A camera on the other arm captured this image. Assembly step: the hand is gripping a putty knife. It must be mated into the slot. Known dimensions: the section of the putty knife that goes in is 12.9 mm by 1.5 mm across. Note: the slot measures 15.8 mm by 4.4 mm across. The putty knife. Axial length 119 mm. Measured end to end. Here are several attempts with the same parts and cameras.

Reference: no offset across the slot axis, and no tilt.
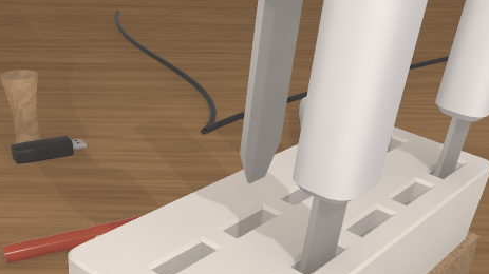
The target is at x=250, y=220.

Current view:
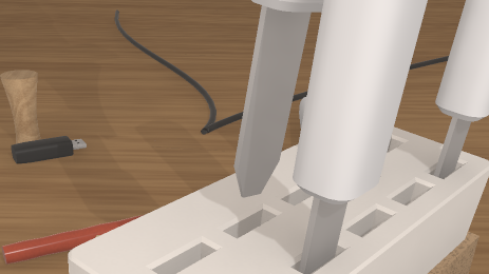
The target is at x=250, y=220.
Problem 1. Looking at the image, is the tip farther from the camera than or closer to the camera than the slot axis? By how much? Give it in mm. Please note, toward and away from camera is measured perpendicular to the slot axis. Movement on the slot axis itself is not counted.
1.9 mm farther

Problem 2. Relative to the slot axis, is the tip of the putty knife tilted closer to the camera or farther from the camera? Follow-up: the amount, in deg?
4° closer

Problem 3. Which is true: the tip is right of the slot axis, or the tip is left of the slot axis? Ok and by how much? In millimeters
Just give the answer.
0.7 mm left
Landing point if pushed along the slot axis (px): x=248, y=215
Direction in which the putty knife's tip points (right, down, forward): [-0.14, 0.84, 0.52]
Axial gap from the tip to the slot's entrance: 5.6 mm

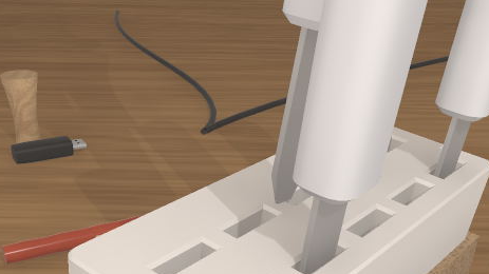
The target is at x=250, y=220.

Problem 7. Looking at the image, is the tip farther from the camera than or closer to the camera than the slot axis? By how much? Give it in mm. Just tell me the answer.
10.9 mm farther

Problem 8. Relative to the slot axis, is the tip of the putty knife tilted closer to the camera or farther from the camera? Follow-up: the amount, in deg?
5° closer

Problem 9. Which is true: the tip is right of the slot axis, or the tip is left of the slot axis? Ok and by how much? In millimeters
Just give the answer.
7.1 mm right
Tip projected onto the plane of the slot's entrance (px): x=282, y=202
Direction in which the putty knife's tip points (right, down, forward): [-0.14, 0.85, 0.51]
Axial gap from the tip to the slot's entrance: 0.4 mm

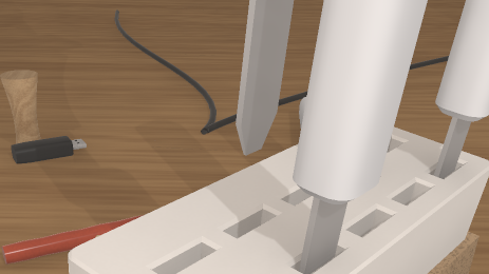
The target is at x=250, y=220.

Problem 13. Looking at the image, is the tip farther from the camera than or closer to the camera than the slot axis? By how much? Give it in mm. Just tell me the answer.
3.1 mm farther

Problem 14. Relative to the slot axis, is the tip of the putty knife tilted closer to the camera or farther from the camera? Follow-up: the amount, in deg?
0°

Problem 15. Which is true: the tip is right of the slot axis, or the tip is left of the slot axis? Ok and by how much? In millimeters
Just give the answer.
1.7 mm left
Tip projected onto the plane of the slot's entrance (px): x=244, y=212
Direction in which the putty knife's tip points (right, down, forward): [-0.08, 0.81, 0.58]
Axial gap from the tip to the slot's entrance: 16.0 mm

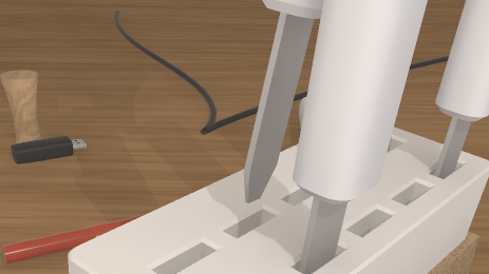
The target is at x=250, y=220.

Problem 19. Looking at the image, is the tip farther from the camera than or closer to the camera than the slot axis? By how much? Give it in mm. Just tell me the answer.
2.0 mm farther

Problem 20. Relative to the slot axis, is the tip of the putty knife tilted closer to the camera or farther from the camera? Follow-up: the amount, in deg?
8° closer
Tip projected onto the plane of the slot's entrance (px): x=250, y=215
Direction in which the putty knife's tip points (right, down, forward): [-0.19, 0.87, 0.46]
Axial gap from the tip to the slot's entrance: 4.3 mm

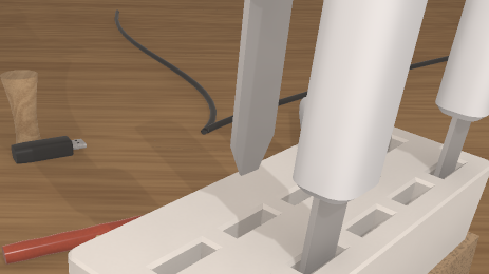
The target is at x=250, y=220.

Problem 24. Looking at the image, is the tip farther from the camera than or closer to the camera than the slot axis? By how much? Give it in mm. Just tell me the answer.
4.1 mm farther

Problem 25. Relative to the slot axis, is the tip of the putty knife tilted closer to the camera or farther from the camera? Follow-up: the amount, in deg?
1° farther

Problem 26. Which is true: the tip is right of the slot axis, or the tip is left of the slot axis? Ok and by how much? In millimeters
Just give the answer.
1.9 mm left
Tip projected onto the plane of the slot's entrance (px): x=243, y=210
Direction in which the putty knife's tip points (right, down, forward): [-0.07, 0.80, 0.59]
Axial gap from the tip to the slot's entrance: 10.5 mm

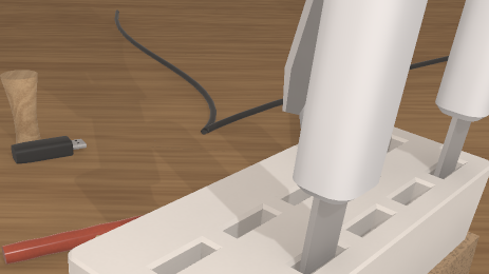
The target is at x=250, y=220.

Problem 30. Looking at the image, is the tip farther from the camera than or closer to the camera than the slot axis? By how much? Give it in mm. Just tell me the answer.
3.4 mm closer

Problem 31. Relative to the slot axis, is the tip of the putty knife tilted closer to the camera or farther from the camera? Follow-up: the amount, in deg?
18° closer

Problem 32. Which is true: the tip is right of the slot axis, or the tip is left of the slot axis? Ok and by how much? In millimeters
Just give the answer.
5.2 mm right
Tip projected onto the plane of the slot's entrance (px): x=271, y=230
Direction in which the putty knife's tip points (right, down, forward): [-0.28, 0.91, 0.31]
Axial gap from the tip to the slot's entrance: 28.6 mm

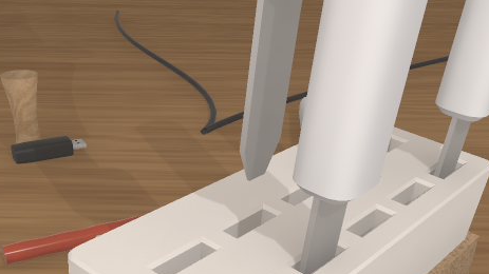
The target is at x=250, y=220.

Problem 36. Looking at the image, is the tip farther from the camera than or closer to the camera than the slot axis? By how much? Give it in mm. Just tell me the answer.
0.2 mm closer

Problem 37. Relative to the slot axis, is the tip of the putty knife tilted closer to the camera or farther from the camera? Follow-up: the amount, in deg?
0°

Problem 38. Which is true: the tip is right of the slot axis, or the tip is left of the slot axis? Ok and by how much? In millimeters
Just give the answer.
0.2 mm left
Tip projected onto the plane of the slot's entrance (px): x=249, y=220
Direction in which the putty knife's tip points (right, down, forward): [-0.08, 0.81, 0.57]
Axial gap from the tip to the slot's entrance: 11.6 mm
